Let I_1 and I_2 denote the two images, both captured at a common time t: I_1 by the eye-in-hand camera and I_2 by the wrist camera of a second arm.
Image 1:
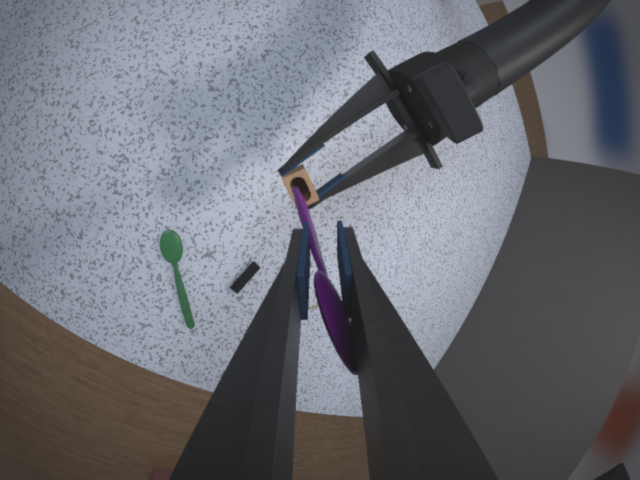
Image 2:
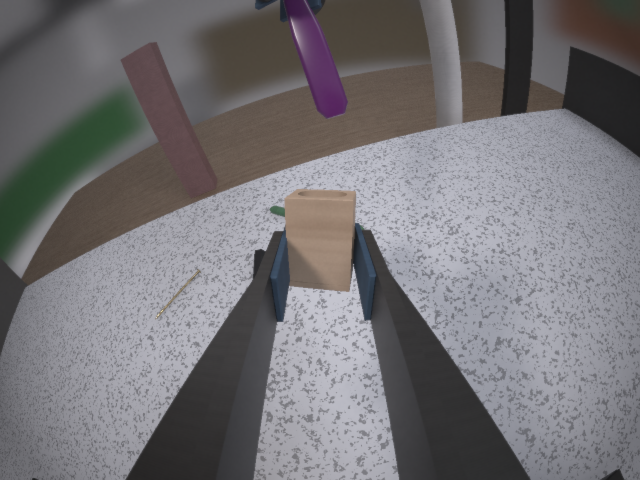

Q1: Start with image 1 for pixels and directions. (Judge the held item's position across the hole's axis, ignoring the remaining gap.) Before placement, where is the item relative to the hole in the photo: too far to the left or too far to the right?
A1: It's too far to the left.
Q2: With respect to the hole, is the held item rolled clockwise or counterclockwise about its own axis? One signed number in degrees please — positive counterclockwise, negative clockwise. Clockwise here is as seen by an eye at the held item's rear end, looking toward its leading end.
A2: 5
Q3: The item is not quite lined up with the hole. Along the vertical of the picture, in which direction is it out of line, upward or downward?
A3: Upward
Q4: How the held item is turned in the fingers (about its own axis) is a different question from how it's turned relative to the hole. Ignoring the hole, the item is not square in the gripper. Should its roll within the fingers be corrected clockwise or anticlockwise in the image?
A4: Clockwise
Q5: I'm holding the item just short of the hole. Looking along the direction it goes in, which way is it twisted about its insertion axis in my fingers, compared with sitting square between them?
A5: Counterclockwise
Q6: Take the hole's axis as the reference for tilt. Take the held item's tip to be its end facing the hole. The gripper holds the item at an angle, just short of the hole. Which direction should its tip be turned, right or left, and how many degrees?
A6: Right, 8 degrees
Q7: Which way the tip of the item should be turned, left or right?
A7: It should be turned to the right.
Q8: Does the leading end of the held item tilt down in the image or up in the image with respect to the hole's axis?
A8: Up
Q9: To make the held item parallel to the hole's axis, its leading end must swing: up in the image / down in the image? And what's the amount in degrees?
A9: Down, 15°
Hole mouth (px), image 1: x=300, y=189
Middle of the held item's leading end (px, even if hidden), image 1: x=297, y=191
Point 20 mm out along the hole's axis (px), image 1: x=300, y=195
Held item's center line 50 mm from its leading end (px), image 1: x=312, y=240
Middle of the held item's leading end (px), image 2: x=335, y=116
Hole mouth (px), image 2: x=322, y=193
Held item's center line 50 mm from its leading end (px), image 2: x=297, y=8
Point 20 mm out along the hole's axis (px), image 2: x=322, y=143
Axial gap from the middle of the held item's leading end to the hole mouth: 30.8 mm
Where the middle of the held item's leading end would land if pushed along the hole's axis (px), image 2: x=335, y=194
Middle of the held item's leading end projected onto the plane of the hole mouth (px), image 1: x=297, y=183
